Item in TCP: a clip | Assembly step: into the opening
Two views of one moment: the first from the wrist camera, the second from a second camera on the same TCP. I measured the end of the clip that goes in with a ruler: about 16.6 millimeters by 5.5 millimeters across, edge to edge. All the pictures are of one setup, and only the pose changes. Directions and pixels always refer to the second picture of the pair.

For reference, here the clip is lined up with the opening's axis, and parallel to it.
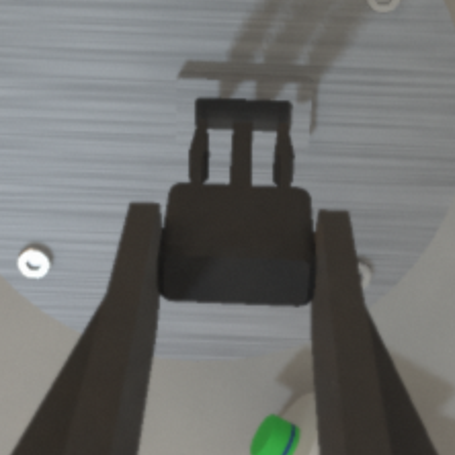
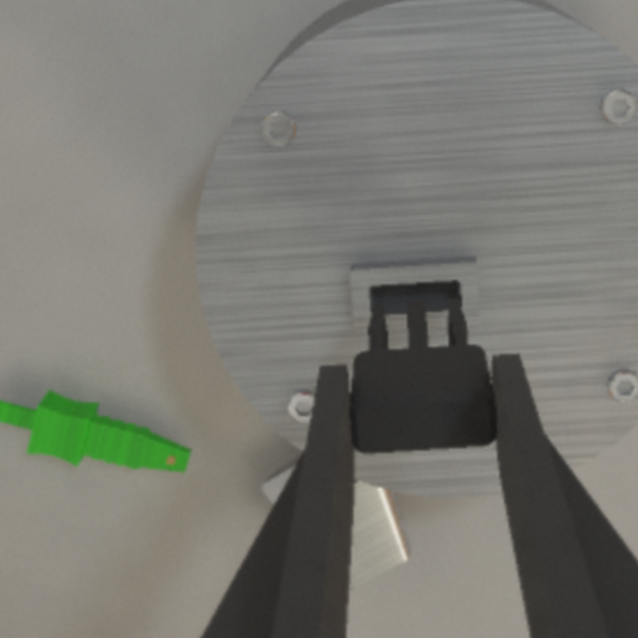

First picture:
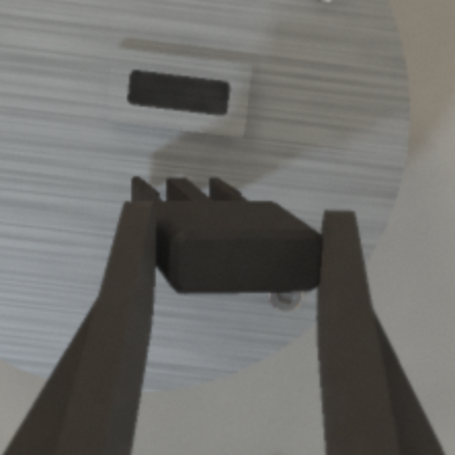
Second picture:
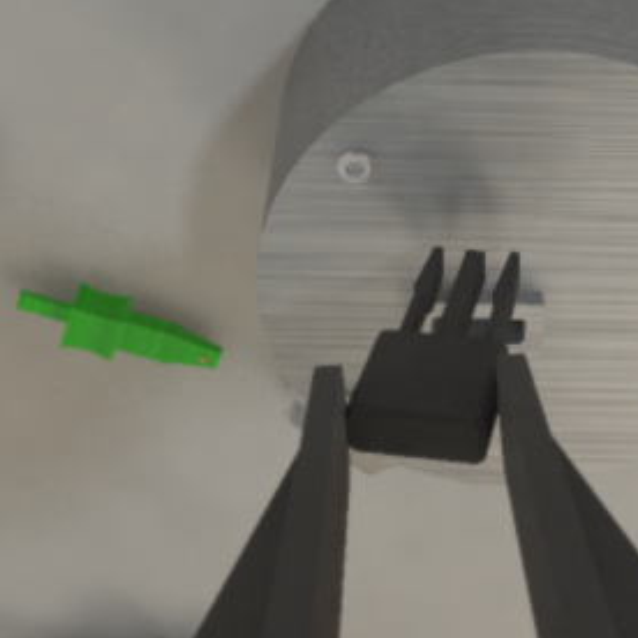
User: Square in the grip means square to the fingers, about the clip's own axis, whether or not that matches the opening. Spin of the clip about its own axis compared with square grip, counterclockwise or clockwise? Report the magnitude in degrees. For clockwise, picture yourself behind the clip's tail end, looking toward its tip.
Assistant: 0°
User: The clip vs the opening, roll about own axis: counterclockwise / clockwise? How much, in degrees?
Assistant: 5° counterclockwise
